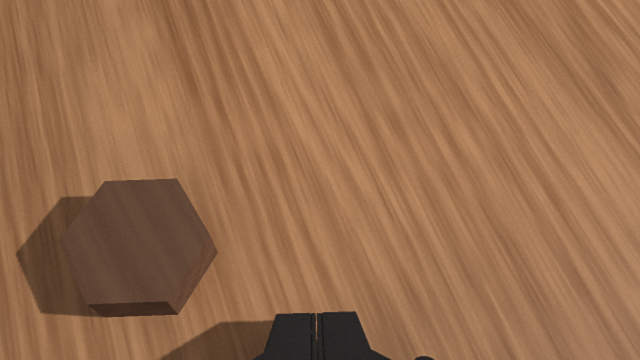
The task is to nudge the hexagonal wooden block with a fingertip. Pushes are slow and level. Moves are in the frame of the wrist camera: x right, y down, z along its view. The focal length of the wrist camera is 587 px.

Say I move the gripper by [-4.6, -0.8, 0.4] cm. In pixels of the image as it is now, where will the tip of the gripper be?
[134, 303]

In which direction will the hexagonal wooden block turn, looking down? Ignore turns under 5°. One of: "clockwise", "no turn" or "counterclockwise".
clockwise
